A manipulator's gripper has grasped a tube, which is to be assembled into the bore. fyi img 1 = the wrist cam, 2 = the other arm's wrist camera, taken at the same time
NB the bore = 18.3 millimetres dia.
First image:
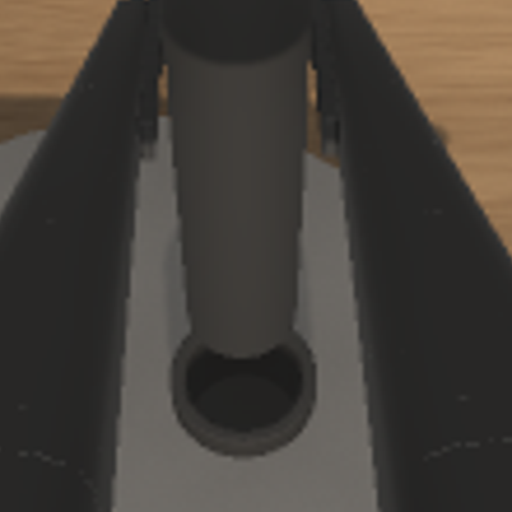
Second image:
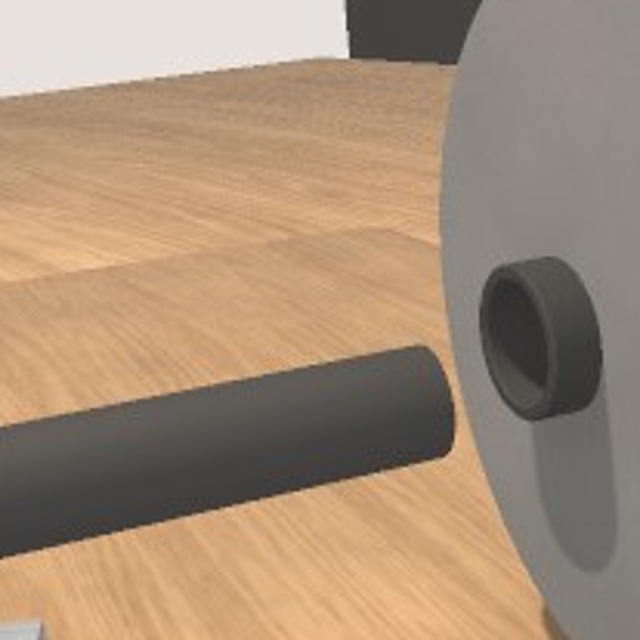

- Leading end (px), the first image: [241, 308]
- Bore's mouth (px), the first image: [243, 376]
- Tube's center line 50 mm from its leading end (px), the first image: [239, 151]
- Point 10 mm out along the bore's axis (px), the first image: [243, 353]
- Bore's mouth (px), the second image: [514, 343]
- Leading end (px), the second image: [429, 401]
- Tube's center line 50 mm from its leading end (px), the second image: [84, 474]
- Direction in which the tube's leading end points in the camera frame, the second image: [0.90, -0.17, 0.39]
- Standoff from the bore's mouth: 14.4 mm
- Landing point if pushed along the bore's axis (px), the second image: [518, 382]
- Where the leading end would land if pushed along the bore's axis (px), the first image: [242, 342]
